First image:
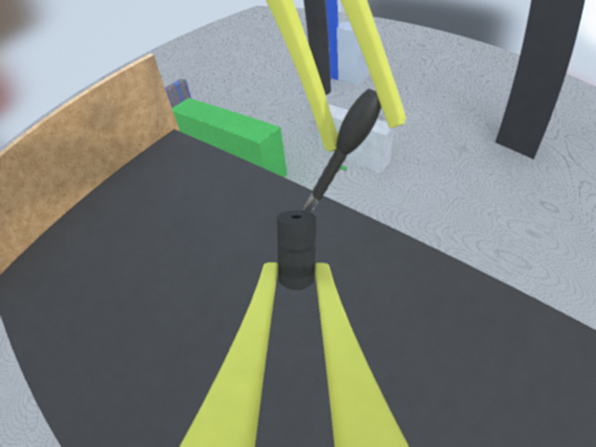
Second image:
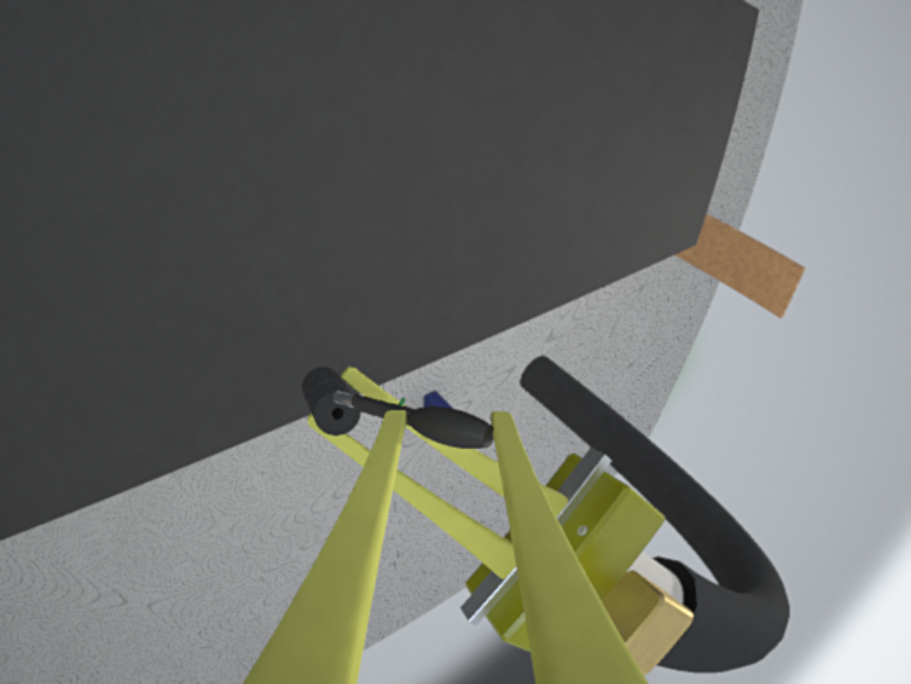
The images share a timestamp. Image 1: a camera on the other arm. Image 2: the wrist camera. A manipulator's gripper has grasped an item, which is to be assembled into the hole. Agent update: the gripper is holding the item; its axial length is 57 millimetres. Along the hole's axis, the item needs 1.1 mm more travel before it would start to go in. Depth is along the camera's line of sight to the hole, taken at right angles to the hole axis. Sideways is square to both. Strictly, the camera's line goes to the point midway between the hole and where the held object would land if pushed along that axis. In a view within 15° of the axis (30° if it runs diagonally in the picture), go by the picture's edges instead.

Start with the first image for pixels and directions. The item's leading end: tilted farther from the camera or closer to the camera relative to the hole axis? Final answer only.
farther
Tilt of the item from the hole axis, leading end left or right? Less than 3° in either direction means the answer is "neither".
left
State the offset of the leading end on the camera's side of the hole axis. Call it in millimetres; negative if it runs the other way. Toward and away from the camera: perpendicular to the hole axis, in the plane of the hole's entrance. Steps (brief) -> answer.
The first image: leading end at [307, 210], hole at [296, 216]
The second image: leading end at [336, 397], hole at [337, 413]
Let g be the gap along the axis, d the offset away from the first image's camera, and s the offset to the right in the first image
s ≈ 4.5 mm
In the first image it looks 2.7 mm out along the axis: 0.93 g + 0.36 d - 0.01 s = 2.7
In the second image it looks -4.9 mm out along the axis: 0.4 g - 0.85 d - 0.34 s = -4.9
Solving: g = 1.2 mm, d = 4.5 mm
=> -4.5
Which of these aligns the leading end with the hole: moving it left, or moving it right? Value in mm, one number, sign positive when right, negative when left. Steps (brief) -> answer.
Leading end at [307, 210], hole at [296, 216]
Gap along the axis ≈ 1.1 mm
Pushed straight in, it lands at [307, 212]
Its miss has a component of 11.0 px right
Scale that way ≈ 2.43 px/mm
Offset = 11.0 / 2.43 = 4.5 mm
=> -4.5
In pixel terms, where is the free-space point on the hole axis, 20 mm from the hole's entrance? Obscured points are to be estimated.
[296, 168]
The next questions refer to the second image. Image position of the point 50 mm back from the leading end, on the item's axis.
[467, 431]
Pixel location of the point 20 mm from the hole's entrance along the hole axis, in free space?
[351, 437]
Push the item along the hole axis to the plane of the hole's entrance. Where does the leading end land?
[336, 395]
